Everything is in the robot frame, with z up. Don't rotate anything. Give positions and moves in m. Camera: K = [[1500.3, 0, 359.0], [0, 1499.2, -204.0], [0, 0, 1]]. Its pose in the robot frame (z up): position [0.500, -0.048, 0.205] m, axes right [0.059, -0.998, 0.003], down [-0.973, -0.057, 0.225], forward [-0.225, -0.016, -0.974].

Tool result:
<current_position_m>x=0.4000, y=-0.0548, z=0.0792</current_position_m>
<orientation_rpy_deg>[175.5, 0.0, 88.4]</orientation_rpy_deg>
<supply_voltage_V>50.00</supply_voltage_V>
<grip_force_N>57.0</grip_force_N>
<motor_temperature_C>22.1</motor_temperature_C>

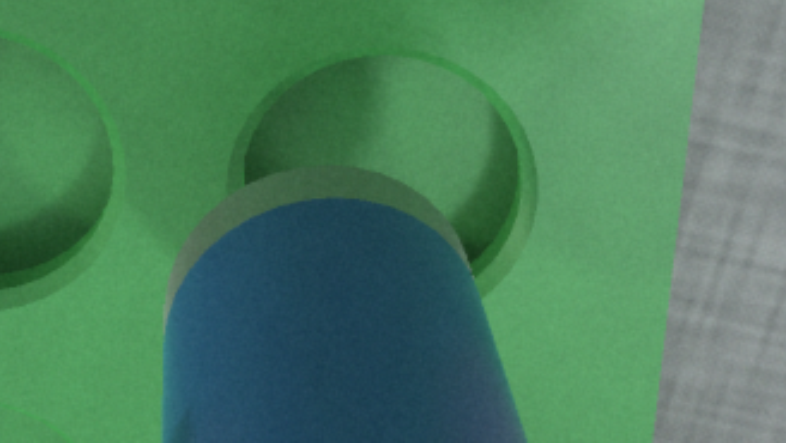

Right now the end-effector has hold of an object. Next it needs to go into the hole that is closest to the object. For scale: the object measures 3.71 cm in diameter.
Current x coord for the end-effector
0.4000 m
